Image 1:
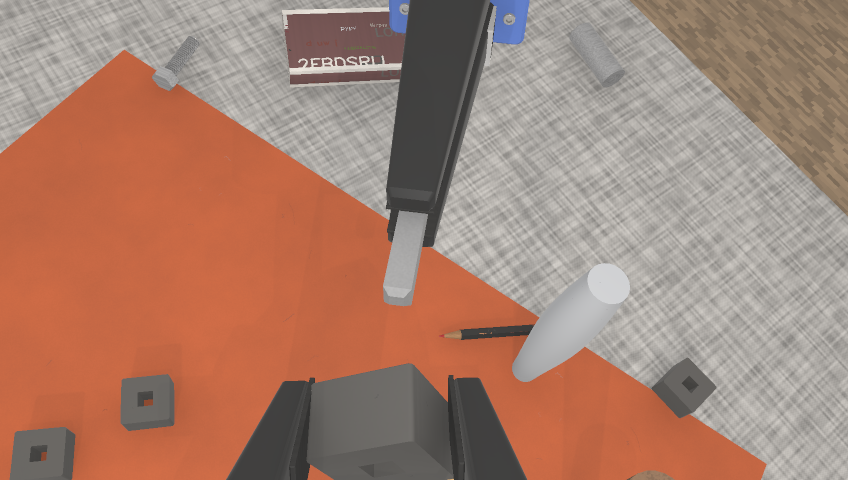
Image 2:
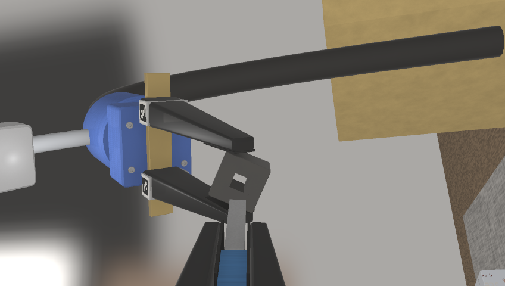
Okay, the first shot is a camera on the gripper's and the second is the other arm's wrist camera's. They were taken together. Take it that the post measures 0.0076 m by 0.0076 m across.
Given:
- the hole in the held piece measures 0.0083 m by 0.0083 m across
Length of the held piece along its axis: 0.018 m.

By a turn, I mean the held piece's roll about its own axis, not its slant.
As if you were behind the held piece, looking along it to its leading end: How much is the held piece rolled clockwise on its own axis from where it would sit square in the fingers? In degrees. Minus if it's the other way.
-23

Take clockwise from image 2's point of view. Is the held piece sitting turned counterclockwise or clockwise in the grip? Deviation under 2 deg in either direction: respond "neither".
clockwise
